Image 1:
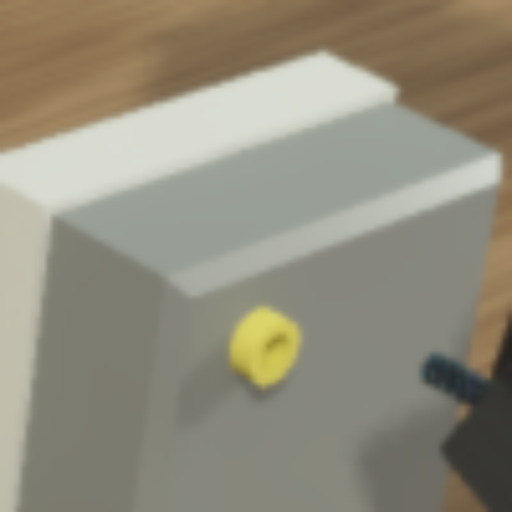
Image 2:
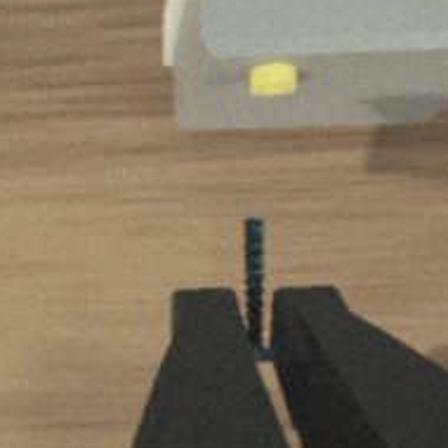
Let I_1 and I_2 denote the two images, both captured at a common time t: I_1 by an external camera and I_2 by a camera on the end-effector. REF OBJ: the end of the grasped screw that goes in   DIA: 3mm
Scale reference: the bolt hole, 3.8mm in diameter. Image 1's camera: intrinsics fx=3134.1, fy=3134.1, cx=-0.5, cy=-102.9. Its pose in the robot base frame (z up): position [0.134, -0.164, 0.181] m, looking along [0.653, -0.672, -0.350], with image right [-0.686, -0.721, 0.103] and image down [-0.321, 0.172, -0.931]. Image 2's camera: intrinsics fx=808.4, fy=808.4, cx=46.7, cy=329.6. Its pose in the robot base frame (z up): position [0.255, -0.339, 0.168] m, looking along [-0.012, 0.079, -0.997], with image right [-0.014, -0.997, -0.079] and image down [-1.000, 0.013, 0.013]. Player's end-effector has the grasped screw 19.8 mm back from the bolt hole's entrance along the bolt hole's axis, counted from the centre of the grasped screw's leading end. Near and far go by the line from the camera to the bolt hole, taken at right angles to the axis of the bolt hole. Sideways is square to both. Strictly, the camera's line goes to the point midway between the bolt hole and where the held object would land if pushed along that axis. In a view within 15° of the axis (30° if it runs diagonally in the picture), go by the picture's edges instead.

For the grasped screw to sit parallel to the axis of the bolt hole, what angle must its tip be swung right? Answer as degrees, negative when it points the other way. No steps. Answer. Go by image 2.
0
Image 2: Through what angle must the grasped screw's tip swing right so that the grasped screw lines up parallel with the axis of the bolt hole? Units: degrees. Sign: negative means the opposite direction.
0
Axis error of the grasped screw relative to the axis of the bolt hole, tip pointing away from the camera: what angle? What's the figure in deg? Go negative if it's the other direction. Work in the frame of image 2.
1
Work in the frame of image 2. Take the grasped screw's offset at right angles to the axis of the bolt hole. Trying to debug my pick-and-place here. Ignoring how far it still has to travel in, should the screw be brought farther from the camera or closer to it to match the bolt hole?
Farther
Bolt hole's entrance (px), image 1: (275, 353)
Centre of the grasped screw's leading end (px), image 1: (430, 367)
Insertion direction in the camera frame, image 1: [-0.69, -0.32, 0.65]
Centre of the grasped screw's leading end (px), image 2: (254, 218)
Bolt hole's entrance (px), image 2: (273, 89)
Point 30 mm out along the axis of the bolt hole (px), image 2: (275, 295)
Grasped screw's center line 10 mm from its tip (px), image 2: (254, 292)
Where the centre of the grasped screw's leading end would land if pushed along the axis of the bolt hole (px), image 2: (252, 70)
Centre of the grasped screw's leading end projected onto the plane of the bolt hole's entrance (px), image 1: (255, 272)
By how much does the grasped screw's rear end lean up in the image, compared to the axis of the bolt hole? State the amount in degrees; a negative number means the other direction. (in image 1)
0
